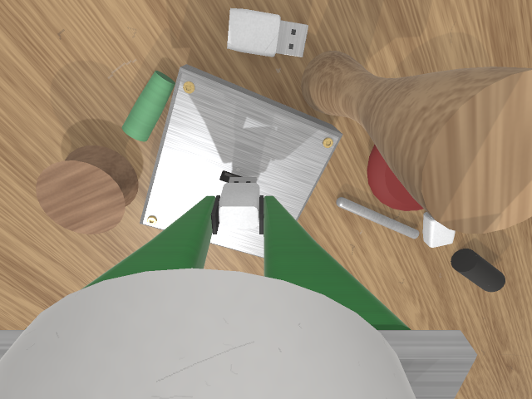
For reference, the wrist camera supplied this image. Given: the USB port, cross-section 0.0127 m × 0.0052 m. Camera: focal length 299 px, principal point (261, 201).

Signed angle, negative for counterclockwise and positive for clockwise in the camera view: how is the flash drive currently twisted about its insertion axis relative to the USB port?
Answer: -22°
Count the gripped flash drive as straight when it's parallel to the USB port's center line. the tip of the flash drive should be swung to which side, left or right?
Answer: left
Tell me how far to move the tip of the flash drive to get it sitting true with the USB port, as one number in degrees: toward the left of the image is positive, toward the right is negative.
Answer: 4°
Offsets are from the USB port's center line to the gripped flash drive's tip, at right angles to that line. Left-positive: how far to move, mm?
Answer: 4.1 mm
